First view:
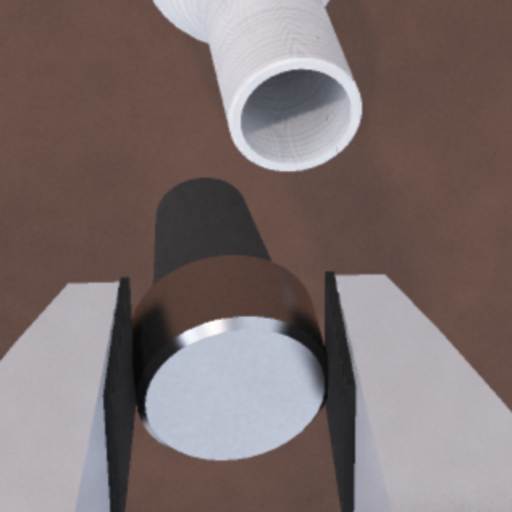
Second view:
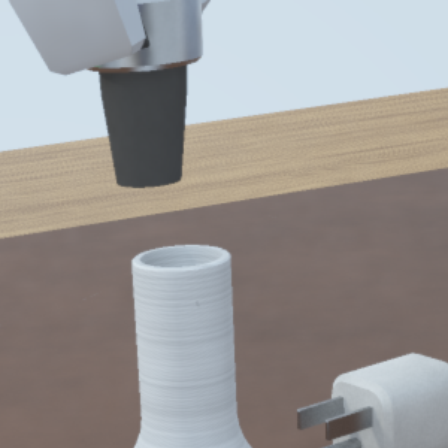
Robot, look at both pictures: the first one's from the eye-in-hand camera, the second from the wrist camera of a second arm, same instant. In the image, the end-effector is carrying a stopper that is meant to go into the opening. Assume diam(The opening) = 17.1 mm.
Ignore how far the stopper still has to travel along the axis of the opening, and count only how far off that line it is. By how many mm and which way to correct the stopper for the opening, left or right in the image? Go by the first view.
16.7 mm right
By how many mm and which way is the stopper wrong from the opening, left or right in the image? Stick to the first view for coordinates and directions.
16.7 mm left
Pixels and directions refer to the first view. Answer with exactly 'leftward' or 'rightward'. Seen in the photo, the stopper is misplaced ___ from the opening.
leftward
